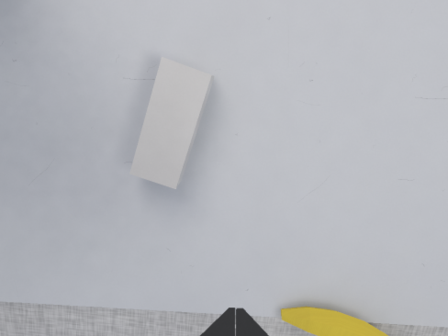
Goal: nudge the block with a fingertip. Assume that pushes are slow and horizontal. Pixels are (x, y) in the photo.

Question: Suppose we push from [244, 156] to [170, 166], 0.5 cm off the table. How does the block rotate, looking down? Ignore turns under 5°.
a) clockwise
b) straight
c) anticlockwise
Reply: a

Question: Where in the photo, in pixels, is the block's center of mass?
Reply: [172, 124]
